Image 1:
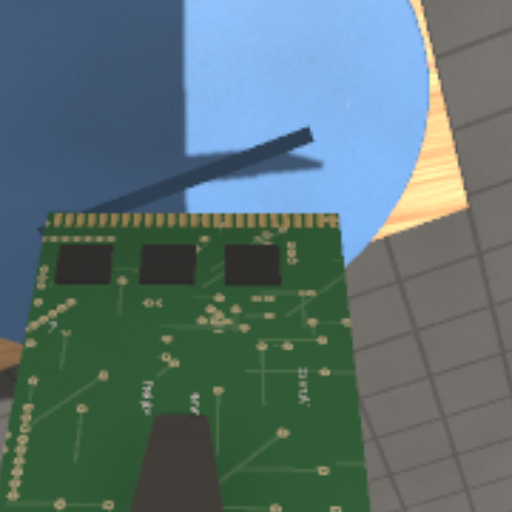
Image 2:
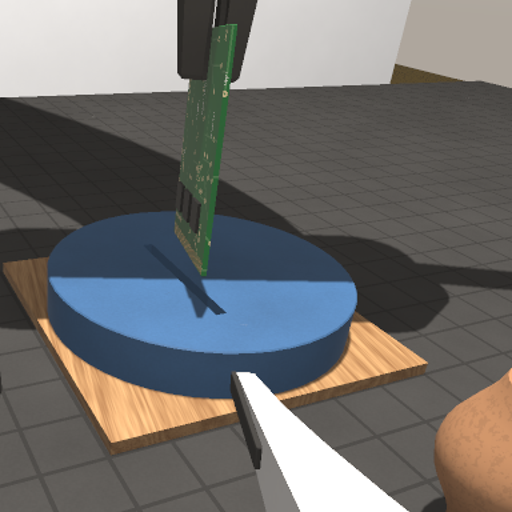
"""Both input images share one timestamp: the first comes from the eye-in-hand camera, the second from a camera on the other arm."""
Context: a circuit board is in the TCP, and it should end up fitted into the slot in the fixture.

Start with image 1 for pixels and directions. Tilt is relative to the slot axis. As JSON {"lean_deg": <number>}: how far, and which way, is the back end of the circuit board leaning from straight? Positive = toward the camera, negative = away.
{"lean_deg": 3}

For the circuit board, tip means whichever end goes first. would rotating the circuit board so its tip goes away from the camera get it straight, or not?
no

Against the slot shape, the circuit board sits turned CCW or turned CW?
CW

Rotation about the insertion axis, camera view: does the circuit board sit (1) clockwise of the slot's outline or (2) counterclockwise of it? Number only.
1

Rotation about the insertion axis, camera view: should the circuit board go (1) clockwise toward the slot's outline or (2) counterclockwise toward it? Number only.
2

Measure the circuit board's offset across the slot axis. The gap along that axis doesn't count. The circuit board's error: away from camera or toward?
Toward the camera.

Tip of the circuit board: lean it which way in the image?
Left

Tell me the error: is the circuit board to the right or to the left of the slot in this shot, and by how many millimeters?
To the right, 2.5 millimeters
